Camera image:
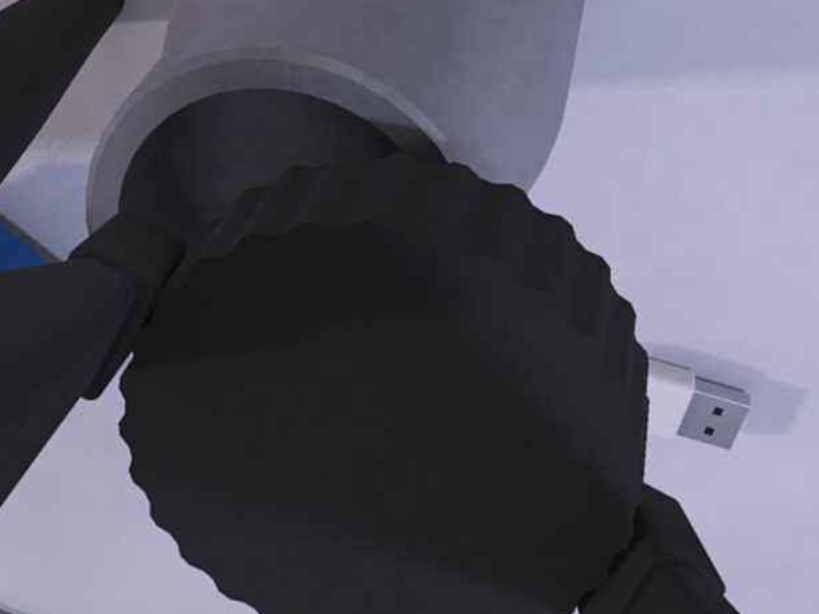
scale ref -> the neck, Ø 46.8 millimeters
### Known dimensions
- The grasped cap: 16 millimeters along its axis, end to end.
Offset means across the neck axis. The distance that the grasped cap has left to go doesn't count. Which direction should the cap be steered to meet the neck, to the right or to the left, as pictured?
It should be steered to the left.
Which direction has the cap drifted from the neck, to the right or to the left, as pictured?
It has drifted to the right.
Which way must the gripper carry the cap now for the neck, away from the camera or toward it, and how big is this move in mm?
Toward the camera, 5.2 mm.
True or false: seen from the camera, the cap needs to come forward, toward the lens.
True
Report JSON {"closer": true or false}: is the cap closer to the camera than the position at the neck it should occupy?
{"closer": false}
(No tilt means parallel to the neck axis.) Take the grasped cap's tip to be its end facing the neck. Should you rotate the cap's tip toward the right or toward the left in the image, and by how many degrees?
Toward the left, 2°
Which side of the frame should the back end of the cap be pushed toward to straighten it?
Right
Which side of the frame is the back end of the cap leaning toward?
Left
